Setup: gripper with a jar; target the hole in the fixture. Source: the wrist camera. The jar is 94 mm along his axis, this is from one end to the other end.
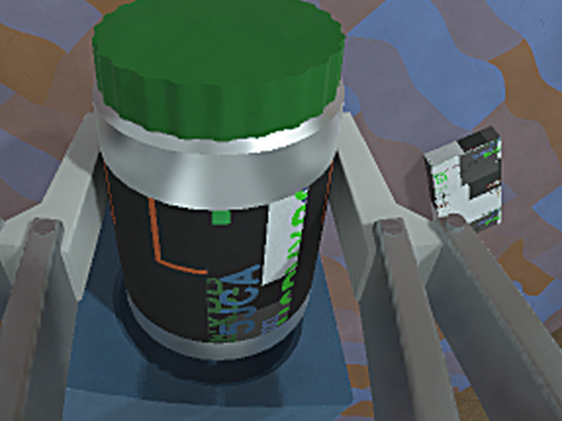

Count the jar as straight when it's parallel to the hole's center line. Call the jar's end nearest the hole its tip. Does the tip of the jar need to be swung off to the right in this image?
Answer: No.

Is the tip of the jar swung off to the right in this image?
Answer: Yes.

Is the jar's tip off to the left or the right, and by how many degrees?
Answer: The right, 13°
